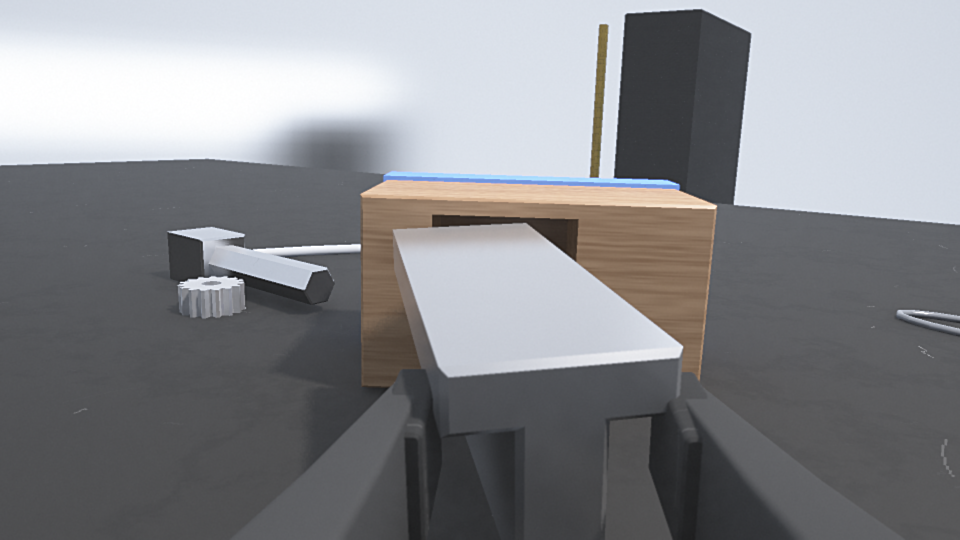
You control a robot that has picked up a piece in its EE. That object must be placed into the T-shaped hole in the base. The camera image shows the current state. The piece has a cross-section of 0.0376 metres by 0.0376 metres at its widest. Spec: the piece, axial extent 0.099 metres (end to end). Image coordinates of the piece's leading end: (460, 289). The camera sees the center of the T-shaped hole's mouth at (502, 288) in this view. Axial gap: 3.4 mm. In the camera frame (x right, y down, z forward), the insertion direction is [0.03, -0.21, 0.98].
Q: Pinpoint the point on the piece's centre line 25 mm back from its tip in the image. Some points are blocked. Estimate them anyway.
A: (476, 317)
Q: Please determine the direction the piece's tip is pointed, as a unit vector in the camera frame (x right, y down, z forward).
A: [-0.19, -0.26, 0.95]
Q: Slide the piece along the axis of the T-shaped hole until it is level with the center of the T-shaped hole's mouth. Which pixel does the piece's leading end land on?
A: (461, 286)
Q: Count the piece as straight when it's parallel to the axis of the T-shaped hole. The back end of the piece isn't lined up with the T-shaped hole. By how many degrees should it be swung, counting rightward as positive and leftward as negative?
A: -12°
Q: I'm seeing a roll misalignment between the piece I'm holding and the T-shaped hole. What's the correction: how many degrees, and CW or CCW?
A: 2° CW
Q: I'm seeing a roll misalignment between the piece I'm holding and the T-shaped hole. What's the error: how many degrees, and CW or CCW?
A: 2° CCW
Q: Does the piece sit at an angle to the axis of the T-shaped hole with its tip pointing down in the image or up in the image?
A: Up
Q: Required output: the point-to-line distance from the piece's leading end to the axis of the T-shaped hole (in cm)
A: 1.20
